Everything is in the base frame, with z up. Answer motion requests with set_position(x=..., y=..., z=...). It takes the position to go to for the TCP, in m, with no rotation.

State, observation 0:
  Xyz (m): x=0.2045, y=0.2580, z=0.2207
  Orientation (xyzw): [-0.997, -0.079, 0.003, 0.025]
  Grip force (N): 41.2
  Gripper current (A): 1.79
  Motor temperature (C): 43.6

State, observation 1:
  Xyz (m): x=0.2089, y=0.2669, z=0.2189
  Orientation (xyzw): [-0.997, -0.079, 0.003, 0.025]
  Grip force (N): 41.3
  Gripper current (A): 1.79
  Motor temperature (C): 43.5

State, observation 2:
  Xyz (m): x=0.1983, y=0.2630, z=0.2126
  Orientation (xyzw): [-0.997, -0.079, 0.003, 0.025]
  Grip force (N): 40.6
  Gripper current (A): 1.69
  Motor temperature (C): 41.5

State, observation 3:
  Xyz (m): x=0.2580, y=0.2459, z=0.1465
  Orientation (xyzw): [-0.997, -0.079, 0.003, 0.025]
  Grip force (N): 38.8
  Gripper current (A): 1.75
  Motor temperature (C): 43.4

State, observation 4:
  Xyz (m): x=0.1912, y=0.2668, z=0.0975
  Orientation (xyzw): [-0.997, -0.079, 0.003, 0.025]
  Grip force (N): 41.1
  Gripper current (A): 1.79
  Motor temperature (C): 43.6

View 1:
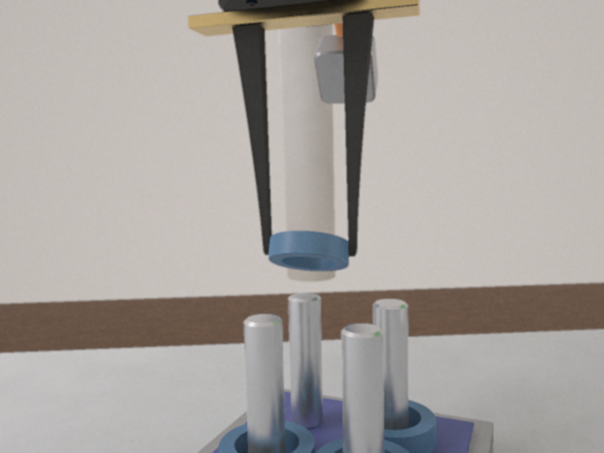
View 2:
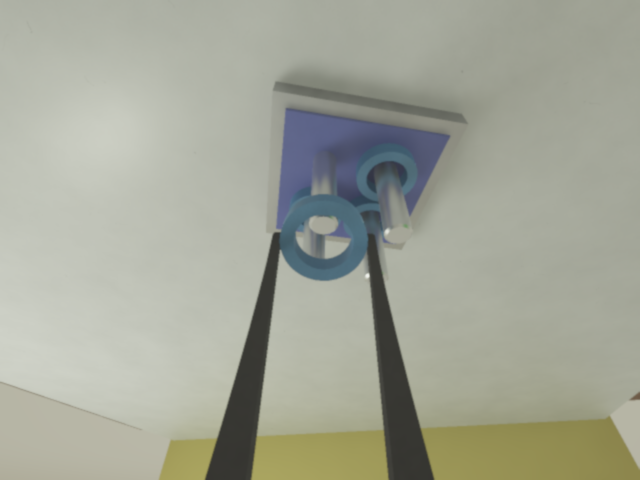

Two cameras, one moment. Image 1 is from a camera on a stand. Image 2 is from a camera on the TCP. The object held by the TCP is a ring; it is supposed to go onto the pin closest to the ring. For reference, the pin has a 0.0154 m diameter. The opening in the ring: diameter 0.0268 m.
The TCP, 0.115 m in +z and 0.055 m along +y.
set_position(x=0.1912, y=0.3218, z=0.2125)
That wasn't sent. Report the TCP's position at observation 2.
x=0.1983, y=0.2630, z=0.2126
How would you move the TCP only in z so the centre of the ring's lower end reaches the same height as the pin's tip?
set_position(x=0.1912, y=0.2668, z=0.0833)
